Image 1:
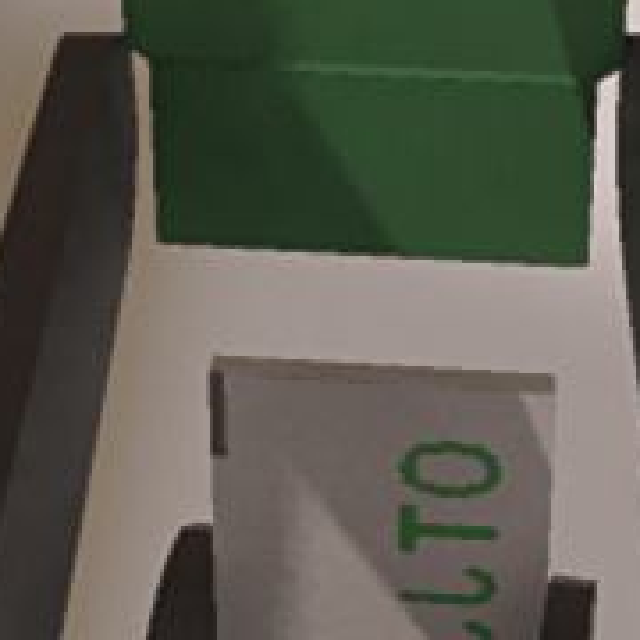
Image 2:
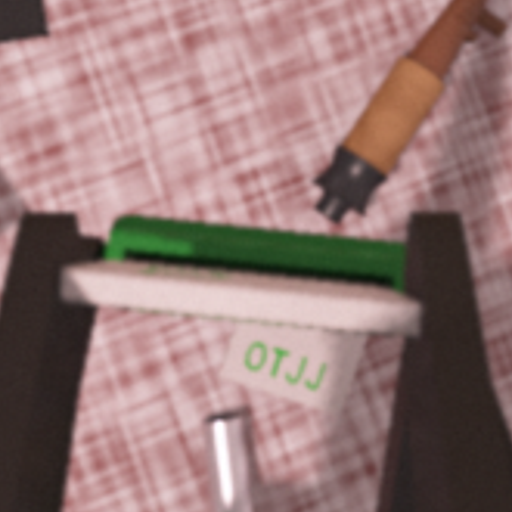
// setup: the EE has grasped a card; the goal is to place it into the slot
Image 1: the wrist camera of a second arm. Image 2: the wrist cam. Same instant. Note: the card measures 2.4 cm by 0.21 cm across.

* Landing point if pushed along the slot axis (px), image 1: [383, 233]
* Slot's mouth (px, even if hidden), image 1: [375, 230]
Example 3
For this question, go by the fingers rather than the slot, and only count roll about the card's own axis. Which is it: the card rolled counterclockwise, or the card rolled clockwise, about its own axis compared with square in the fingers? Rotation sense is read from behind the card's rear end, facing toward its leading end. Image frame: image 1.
Clockwise
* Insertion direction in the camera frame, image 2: [-0.04, 0.15, 0.99]
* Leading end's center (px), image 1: [382, 372]
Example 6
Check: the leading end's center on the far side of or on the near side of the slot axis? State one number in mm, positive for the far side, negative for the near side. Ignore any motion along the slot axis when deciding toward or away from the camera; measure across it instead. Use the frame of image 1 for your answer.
0
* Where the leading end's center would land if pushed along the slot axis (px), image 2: [251, 282]
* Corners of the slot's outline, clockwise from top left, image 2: [123, 248], [394, 275], [390, 312], [119, 285]
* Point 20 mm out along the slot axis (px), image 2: [254, 289]
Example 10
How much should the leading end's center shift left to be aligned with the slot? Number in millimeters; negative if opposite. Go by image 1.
1
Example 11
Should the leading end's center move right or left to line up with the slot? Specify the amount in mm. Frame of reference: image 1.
Left, 1 mm
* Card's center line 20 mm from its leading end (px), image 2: [244, 296]
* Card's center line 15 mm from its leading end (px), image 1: [381, 542]
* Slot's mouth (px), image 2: [257, 280]
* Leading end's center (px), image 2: [248, 287]
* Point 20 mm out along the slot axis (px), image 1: [373, 470]
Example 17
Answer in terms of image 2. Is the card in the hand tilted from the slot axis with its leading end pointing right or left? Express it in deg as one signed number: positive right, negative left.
0.1
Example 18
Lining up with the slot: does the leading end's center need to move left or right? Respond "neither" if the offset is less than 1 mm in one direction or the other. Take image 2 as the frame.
neither
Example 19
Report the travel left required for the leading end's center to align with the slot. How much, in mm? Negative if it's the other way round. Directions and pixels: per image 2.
-1
